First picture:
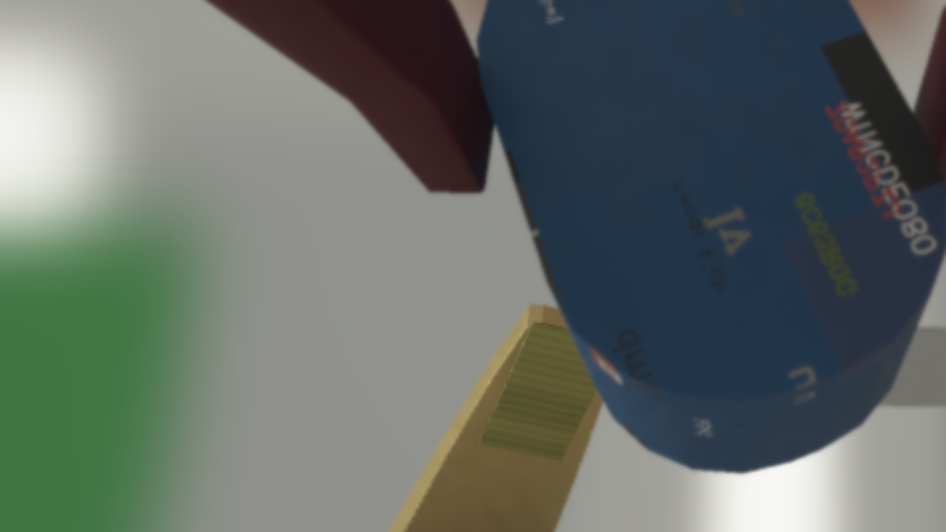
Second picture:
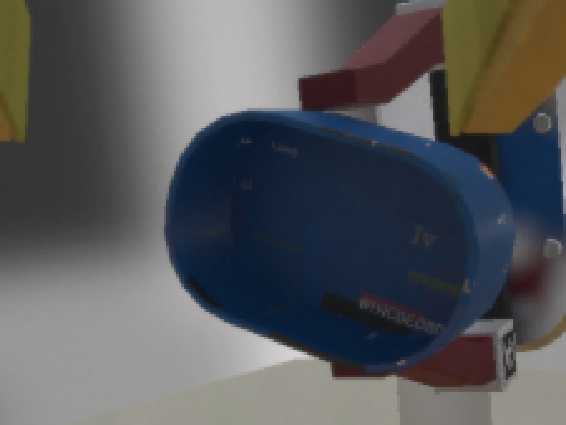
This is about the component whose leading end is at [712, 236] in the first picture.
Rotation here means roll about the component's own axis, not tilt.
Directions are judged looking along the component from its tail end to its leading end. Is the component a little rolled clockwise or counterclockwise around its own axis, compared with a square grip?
Counterclockwise
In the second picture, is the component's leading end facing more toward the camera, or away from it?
Toward
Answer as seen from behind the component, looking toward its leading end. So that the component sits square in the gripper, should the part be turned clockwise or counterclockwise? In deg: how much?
Clockwise, 23°
